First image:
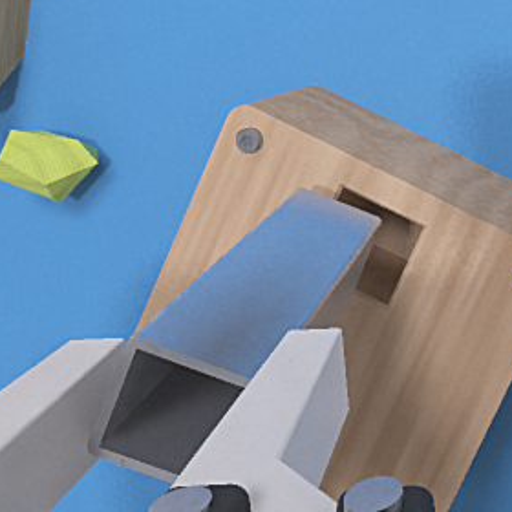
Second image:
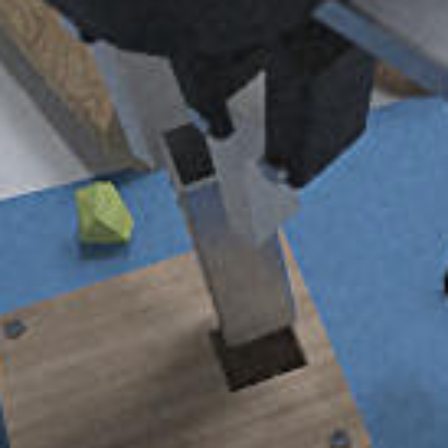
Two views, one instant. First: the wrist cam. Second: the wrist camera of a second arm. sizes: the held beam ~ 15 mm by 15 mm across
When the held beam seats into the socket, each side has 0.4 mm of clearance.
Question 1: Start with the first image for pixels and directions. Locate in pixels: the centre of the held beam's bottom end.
(324, 242)
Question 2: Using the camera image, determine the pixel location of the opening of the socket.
(364, 247)
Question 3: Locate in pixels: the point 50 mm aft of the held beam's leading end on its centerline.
(180, 409)
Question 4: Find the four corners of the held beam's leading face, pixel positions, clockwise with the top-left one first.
(297, 185), (383, 219), (351, 297), (265, 264)
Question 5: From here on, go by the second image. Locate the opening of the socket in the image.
(257, 348)
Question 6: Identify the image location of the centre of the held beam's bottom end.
(252, 305)
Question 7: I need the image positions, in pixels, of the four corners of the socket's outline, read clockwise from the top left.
(210, 332), (283, 307), (306, 364), (230, 390)
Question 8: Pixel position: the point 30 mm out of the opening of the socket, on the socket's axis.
(230, 251)
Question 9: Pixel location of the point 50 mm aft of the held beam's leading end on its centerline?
(209, 152)
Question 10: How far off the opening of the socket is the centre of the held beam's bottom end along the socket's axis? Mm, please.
7.7 mm
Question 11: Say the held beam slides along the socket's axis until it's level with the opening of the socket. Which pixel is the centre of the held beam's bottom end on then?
(258, 329)
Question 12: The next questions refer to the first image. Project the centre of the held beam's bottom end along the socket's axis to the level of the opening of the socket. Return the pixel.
(343, 228)
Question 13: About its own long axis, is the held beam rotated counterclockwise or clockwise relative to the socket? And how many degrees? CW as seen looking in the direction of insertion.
counterclockwise, 2°
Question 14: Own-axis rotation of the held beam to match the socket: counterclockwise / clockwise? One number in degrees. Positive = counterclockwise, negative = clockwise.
-2
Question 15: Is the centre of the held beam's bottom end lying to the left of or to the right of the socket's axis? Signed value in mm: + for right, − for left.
-3.5
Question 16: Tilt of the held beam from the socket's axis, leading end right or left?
left
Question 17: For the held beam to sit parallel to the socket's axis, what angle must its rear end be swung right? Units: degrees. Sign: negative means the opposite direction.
-7
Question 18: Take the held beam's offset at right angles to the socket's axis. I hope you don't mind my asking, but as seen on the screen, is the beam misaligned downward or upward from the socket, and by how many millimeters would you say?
Upward, 3.3 mm
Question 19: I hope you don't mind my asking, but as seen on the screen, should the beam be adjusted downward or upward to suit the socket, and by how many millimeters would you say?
Downward, 3.3 mm
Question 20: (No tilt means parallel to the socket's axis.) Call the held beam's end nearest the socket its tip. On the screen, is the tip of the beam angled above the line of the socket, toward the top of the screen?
Yes
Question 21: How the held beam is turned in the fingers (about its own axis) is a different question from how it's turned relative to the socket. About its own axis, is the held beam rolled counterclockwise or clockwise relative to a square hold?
clockwise
